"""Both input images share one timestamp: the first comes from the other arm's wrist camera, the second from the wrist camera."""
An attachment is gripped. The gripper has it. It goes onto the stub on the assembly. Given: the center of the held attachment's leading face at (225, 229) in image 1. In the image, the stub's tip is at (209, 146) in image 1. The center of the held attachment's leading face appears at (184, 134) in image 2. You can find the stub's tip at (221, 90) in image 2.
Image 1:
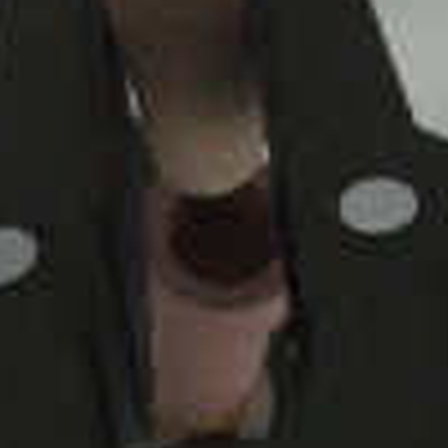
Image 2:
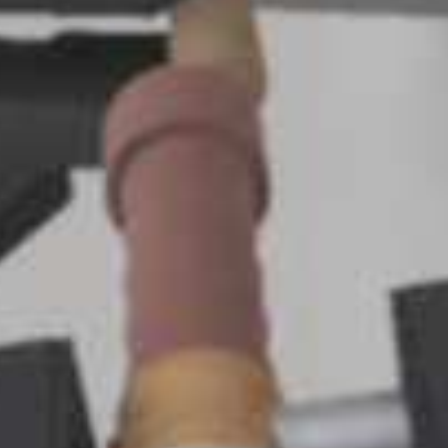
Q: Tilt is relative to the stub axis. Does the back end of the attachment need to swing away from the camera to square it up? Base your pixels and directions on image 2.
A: No
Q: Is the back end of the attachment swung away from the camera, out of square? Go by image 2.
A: Yes
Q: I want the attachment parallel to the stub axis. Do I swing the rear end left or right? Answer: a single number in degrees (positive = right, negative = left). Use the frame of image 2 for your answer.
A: +1
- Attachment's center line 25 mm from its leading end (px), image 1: (213, 310)
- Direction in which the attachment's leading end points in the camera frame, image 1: [0.07, -0.46, -0.88]
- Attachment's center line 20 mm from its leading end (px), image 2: (191, 241)
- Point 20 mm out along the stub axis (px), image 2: (231, 164)
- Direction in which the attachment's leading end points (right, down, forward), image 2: [-0.09, -0.55, 0.83]
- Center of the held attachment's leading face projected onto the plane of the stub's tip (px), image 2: (181, 94)
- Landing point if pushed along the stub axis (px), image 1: (217, 191)
